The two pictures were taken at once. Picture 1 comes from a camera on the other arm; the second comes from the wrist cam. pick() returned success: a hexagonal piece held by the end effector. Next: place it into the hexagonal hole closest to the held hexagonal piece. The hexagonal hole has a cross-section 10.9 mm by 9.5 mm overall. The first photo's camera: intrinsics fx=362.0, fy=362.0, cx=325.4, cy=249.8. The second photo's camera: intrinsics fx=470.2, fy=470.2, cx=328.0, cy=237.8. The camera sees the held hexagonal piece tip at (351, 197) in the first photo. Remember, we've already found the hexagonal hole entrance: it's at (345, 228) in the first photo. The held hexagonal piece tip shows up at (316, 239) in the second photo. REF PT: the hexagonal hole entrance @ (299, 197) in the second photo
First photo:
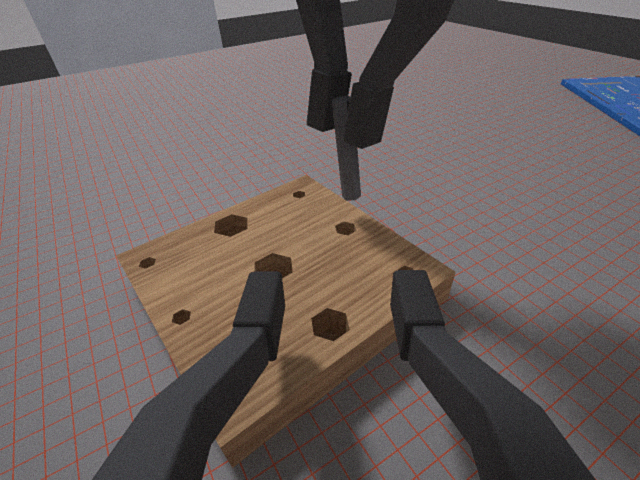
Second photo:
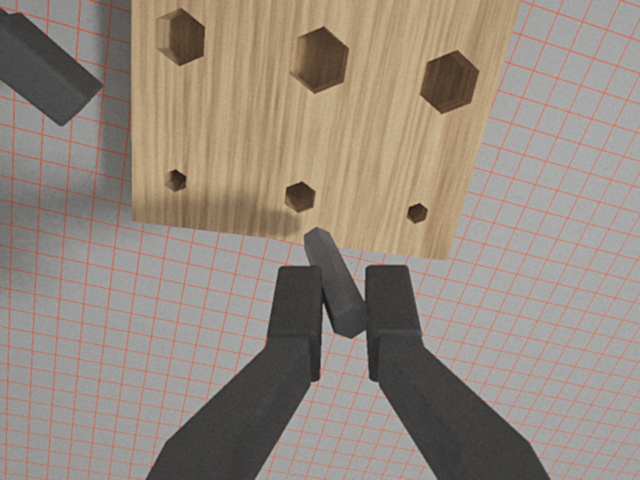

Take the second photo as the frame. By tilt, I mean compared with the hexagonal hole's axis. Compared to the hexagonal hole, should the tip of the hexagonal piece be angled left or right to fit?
Right.
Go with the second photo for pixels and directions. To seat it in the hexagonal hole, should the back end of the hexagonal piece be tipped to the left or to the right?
left
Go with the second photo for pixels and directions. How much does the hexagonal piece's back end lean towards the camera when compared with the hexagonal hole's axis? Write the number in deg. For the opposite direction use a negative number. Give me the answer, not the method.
-1
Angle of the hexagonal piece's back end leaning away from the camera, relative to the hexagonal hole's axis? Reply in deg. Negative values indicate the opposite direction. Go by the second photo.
1
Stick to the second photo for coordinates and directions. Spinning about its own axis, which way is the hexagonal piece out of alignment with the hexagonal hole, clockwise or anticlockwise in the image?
It's out anticlockwise.
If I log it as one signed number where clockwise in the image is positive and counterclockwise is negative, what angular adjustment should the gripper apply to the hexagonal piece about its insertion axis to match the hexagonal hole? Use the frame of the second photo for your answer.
10°
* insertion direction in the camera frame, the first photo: [0.03, 0.74, 0.67]
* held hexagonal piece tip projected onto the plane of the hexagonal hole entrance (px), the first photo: (351, 214)
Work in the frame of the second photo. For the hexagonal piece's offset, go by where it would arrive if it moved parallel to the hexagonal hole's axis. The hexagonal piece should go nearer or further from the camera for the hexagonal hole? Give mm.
Nearer, 10.4 mm.
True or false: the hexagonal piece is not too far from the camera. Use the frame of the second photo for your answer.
False
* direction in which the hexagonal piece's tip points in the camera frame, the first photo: [0.12, 0.81, 0.58]
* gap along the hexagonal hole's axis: 10.3 mm
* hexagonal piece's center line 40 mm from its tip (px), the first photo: (343, 112)
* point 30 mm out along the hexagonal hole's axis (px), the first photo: (346, 173)
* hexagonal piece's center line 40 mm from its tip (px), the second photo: (346, 309)
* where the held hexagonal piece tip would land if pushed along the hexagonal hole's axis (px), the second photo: (315, 227)
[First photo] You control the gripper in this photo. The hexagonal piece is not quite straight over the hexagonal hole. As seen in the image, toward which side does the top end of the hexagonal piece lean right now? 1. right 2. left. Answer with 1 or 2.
2
